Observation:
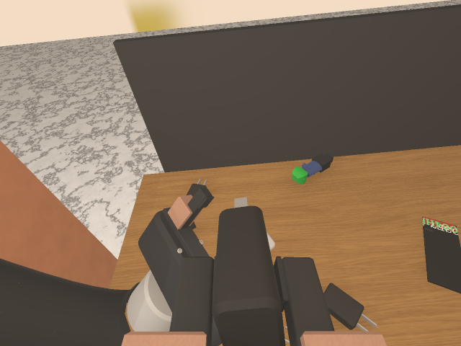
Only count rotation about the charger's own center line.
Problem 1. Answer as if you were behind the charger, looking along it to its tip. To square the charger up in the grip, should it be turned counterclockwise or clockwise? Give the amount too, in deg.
Clockwise, 10.9°
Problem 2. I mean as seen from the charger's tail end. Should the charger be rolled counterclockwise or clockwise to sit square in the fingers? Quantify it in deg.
Clockwise, 10.9°
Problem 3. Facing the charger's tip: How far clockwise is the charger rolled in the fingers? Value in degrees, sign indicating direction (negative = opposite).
10.9
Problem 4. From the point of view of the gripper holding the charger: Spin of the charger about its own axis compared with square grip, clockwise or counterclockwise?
Counterclockwise
